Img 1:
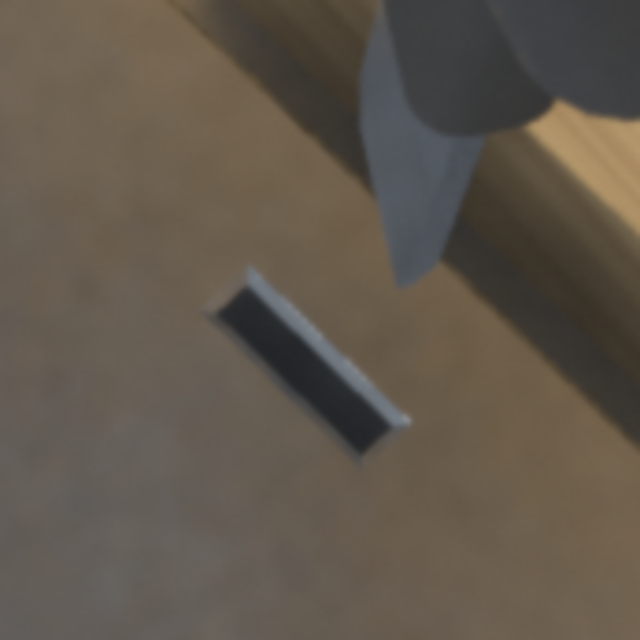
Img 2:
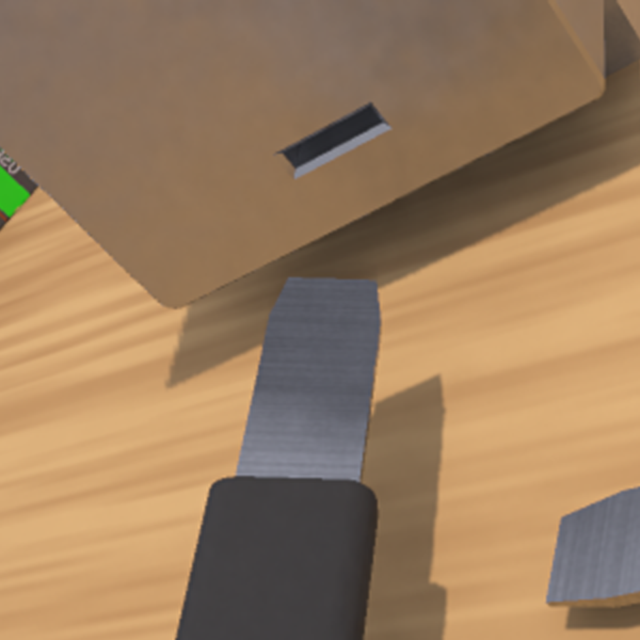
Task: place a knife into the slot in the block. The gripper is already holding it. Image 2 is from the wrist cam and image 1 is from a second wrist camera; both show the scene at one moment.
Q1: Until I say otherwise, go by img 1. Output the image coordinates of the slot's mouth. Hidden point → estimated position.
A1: (305,366)
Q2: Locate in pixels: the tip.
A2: (385,207)
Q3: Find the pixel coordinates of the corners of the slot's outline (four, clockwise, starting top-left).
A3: (215,309), (248,280), (394,422), (363,453)
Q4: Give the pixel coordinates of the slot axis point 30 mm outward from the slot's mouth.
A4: (341,236)
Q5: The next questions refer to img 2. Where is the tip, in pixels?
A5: (332,281)
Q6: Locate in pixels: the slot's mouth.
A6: (331,141)
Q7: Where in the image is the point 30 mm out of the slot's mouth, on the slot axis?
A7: (304,279)
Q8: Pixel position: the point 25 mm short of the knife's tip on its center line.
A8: (309,416)
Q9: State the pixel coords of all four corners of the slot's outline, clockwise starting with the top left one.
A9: (280,156), (369,109), (383,126), (294,172)
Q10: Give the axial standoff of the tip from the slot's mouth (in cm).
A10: 2.55
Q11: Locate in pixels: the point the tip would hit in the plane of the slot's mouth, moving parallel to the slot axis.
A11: (352,165)
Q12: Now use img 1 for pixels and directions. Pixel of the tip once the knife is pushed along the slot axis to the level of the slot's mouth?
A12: (350,319)
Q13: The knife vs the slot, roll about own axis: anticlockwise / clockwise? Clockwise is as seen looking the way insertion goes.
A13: Clockwise
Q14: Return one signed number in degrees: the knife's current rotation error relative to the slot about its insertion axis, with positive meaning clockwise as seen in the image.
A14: 32
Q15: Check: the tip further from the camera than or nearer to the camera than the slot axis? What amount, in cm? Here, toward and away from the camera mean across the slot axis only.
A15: 0.43 cm further
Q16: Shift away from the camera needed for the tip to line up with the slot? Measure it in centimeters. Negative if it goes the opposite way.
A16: -0.43
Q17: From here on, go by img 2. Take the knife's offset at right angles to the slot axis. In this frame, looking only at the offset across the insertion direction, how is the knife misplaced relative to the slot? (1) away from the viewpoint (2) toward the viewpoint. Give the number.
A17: 1
